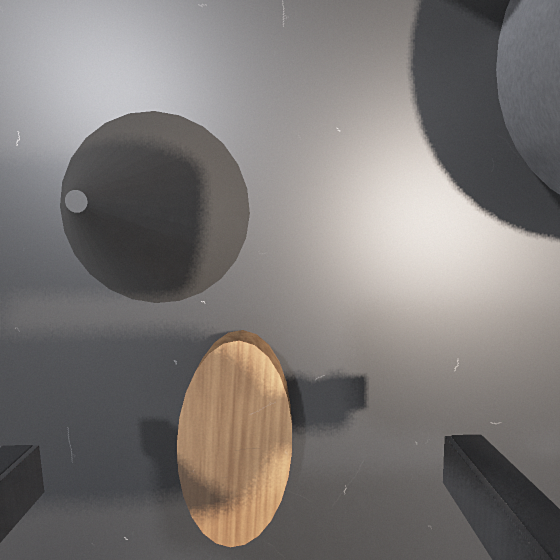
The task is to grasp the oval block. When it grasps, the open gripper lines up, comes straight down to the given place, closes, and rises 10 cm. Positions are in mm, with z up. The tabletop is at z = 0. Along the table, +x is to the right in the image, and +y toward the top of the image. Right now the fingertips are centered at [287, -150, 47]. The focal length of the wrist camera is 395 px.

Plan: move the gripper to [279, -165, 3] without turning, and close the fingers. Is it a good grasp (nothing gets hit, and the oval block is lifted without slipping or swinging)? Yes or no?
Yes

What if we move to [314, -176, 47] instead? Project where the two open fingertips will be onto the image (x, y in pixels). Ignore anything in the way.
[152, 556] and [538, 546]

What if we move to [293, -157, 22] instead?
[109, 441] and [430, 433]
